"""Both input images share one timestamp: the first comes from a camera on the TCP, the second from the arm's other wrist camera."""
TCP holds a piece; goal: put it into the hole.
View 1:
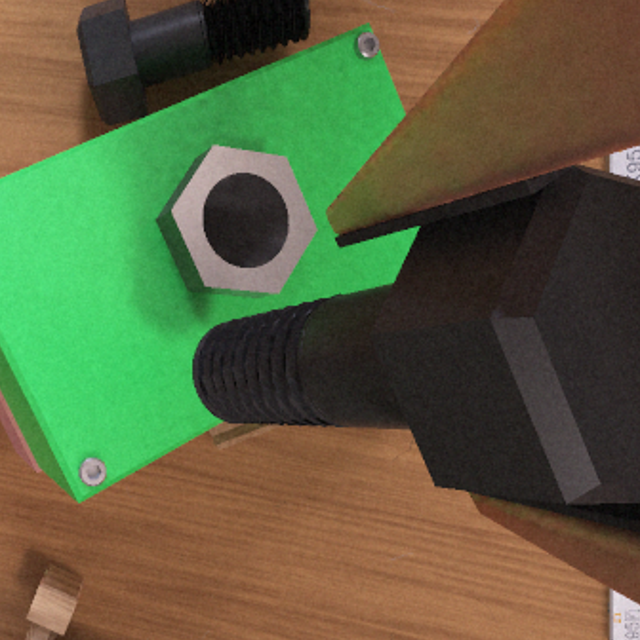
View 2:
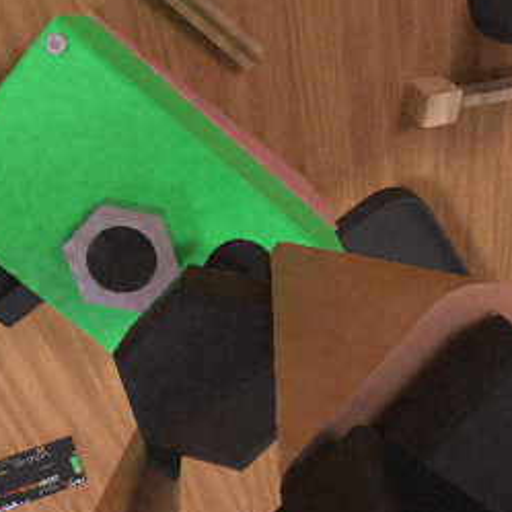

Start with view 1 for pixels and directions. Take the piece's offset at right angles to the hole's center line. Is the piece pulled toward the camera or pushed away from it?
pulled

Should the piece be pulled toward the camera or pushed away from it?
pushed

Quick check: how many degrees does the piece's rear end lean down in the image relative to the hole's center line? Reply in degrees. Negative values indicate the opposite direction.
-2

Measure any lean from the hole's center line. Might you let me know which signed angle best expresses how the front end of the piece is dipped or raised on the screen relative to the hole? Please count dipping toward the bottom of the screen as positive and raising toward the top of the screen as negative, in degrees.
+2°

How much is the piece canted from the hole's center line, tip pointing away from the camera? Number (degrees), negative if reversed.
-7

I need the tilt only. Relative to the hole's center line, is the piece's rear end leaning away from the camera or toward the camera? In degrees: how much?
7° away
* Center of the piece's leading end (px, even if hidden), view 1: (234, 371)
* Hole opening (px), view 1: (246, 220)
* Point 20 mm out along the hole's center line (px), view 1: (301, 196)
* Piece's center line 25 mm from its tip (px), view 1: (331, 362)
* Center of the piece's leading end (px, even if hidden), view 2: (241, 273)
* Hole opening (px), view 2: (121, 260)
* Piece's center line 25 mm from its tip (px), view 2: (231, 305)
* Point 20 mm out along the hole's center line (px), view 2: (109, 287)
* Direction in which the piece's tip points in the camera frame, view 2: [0.14, -0.16, 0.98]
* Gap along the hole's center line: 15 mm
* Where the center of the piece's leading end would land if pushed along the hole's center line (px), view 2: (240, 253)
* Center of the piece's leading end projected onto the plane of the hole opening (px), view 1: (200, 370)

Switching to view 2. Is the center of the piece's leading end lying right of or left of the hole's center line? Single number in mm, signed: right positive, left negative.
33

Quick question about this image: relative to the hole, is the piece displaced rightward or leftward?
It's displaced rightward.
